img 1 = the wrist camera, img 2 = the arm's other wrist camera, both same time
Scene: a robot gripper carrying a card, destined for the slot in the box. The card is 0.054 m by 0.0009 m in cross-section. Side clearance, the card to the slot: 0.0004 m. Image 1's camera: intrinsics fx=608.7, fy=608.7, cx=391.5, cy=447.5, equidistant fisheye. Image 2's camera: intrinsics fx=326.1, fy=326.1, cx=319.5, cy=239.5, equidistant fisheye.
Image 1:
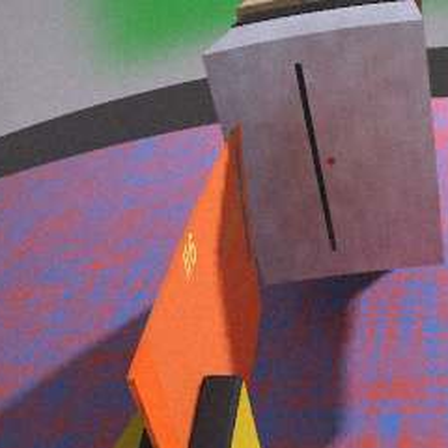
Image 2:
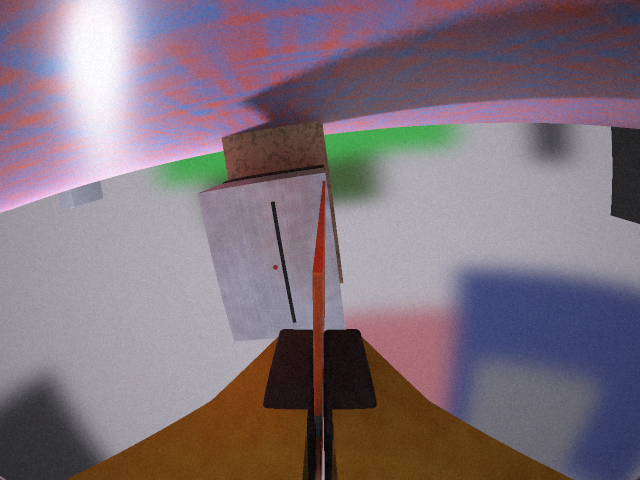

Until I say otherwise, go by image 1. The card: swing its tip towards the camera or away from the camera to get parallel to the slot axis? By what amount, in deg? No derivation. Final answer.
towards, 1°

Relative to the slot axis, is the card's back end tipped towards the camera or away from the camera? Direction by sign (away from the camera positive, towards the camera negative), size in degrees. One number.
-1

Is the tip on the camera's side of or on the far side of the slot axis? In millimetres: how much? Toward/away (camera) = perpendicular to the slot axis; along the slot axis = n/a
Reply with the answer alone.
far side, 14 mm

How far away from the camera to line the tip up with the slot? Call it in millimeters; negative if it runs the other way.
-14

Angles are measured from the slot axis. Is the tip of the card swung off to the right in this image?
No.

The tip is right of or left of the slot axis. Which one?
left

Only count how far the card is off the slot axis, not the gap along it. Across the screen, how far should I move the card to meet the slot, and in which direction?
13 mm to the right

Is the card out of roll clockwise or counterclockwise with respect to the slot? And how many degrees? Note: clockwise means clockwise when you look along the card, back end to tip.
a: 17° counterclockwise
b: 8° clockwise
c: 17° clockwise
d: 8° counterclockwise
b

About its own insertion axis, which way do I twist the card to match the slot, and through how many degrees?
Counterclockwise, through 8 degrees.
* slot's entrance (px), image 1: (317, 163)
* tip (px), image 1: (249, 222)
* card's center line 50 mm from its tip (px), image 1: (215, 352)
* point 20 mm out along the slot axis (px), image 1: (310, 196)
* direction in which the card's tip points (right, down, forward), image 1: [-0.06, -0.76, 0.65]
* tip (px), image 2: (323, 254)
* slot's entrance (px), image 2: (283, 266)
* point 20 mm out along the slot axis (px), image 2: (278, 285)
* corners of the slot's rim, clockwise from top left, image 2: (270, 203), (274, 203), (296, 321), (292, 321)
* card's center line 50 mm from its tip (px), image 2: (322, 325)
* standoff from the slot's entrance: 14 mm
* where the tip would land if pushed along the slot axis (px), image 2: (323, 243)
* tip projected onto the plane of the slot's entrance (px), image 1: (257, 198)

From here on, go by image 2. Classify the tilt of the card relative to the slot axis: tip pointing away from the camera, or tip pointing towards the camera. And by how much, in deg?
0°

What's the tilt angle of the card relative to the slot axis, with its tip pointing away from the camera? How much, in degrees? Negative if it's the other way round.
0
